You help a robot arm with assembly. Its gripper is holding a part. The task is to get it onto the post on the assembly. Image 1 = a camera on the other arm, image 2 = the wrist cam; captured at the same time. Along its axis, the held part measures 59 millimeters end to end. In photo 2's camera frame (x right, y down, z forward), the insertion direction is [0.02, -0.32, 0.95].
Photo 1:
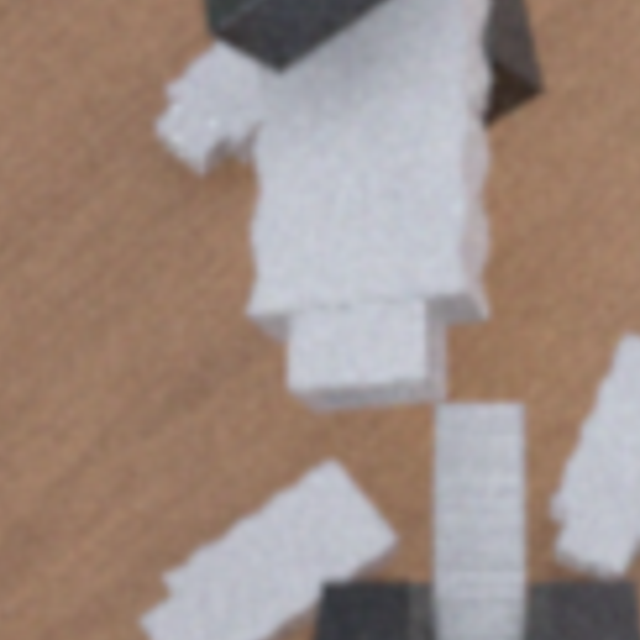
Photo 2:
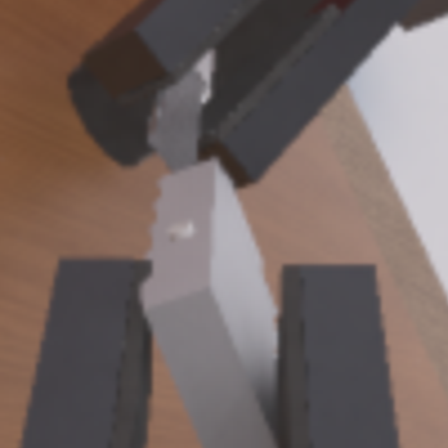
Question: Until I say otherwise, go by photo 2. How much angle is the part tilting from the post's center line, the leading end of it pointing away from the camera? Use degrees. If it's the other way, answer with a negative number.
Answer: 0

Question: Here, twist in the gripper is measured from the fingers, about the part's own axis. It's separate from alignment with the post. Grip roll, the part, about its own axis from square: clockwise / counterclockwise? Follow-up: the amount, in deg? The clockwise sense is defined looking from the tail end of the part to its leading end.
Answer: counterclockwise, 22°

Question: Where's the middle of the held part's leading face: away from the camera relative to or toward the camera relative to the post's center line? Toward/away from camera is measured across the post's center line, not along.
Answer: away

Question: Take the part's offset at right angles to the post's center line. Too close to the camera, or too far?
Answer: Too far.

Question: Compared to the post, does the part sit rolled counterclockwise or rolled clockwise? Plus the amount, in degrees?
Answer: clockwise, 16°

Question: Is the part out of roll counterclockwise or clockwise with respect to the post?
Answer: clockwise
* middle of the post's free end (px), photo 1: (479, 406)
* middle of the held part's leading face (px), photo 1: (367, 396)
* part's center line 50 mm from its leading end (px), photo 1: (374, 21)
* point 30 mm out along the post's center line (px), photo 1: (480, 175)
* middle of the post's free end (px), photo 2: (170, 159)
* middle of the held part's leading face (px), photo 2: (219, 224)
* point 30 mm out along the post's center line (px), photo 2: (161, 222)
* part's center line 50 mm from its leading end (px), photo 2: (214, 355)
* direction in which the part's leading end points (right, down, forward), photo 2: [0.02, -0.32, 0.95]
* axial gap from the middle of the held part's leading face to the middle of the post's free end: 1 mm
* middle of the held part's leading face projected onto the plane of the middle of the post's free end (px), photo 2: (219, 221)
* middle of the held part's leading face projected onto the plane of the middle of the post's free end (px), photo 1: (367, 407)

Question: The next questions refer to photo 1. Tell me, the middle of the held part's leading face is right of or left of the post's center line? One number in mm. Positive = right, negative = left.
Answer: -13
